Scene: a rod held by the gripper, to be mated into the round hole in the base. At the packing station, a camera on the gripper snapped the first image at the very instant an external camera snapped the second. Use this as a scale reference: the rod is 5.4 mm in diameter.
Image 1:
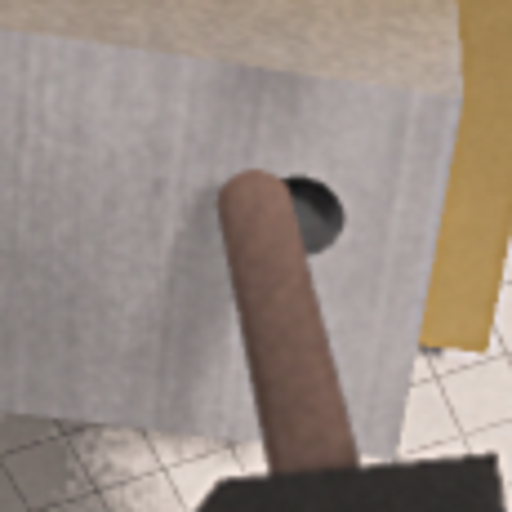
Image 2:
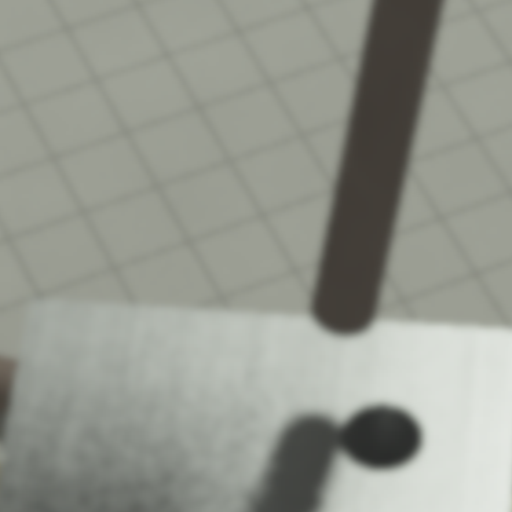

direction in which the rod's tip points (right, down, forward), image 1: [-0.19, -0.51, 0.84]
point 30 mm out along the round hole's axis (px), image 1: (283, 423)
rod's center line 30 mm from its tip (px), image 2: (398, 47)
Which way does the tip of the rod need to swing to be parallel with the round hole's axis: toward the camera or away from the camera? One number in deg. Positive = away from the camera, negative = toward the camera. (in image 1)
-4
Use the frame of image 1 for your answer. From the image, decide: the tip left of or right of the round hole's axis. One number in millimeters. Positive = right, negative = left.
-3.5
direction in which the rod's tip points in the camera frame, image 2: [-0.19, 0.72, 0.67]
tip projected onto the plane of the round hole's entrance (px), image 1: (260, 148)
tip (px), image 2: (342, 312)
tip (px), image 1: (254, 203)
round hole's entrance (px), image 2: (382, 437)
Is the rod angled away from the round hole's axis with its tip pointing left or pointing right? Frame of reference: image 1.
left
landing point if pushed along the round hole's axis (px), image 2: (343, 382)
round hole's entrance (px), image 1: (299, 217)
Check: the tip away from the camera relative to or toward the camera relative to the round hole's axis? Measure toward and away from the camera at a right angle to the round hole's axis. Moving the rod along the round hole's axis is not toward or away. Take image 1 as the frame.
toward
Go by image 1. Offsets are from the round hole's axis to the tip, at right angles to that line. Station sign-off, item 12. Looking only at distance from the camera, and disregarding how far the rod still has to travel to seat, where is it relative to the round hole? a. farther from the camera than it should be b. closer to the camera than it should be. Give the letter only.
b
